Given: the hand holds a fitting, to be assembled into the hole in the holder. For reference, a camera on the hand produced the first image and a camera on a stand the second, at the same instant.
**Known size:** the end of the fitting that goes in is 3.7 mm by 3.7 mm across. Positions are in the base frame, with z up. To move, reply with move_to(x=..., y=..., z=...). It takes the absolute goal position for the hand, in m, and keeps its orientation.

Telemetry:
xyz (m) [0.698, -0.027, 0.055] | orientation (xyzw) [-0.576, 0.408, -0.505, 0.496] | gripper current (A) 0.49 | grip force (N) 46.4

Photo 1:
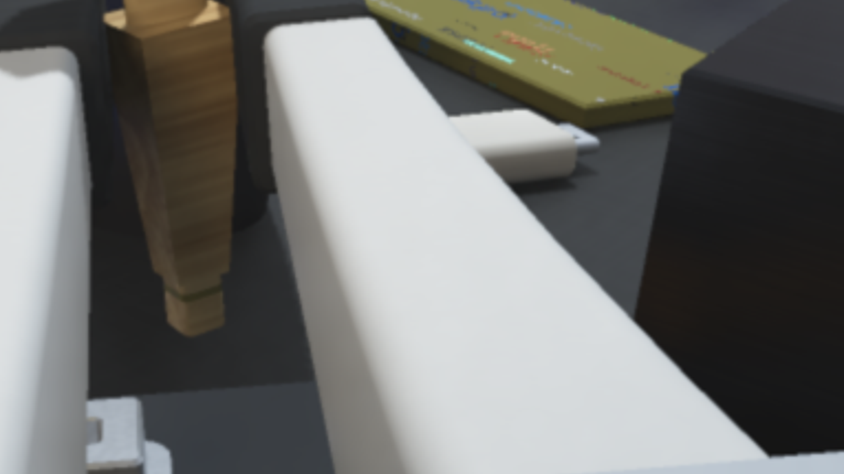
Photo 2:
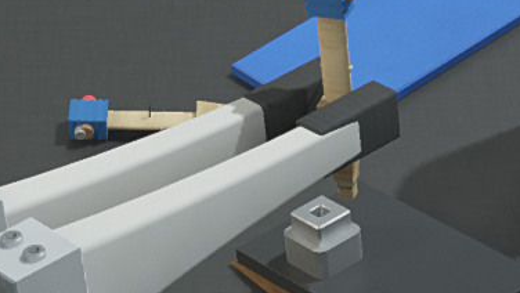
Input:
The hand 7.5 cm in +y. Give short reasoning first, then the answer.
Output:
Now at [0.698, -0.027, 0.055]
Move by [0.000, 0.075, 0.000]
x: 0.698 + 0.000 = 0.698
y: -0.027 + 0.075 = 0.048
z: 0.055 + 0.000 = 0.055
Answer: move_to(x=0.698, y=0.048, z=0.055)
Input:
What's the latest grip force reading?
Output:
46.4 N
